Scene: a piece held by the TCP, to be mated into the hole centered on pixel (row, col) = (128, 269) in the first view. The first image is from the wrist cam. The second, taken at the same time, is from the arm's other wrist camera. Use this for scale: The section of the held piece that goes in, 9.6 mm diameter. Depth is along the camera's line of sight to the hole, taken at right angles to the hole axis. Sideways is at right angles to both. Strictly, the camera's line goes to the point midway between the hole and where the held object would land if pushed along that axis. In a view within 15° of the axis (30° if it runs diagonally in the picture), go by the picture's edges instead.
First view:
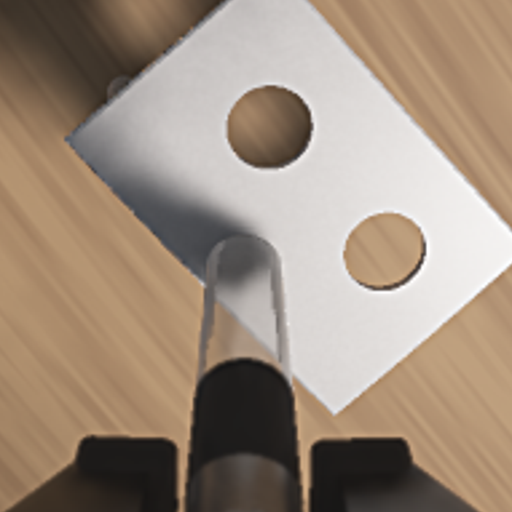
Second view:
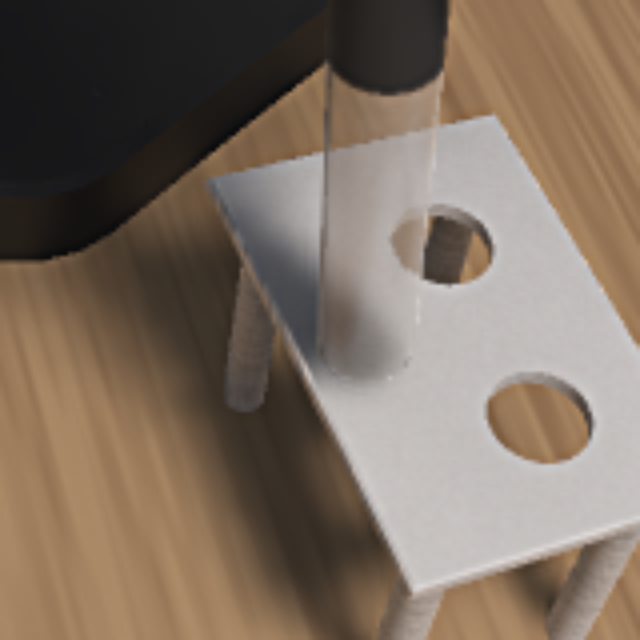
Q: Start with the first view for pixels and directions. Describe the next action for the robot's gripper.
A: Swing the piece's back end 5.7° to the right, pivoting on its tip. Shift the piece 9.8 mm to the right and 15.4 mm toward the viewer. Then push it straight in.
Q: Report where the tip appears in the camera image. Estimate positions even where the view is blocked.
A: (244, 267)
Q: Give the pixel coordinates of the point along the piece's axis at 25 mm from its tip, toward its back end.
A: (244, 343)
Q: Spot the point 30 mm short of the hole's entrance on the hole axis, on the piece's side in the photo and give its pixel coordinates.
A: (305, 189)
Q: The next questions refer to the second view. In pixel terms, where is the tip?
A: (364, 348)
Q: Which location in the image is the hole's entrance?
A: (442, 243)
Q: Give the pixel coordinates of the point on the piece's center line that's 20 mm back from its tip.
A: (374, 214)
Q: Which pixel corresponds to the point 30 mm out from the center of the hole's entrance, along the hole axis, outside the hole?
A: (499, 41)
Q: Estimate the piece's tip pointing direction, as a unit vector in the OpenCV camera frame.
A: [0.03, 0.48, 0.88]
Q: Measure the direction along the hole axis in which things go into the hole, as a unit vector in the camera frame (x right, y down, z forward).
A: [-0.07, 0.45, 0.89]
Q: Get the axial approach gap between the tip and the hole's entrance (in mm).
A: 1.9 mm
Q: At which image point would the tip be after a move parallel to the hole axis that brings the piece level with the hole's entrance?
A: (362, 359)
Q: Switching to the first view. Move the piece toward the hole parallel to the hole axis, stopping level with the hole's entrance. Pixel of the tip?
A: (243, 262)
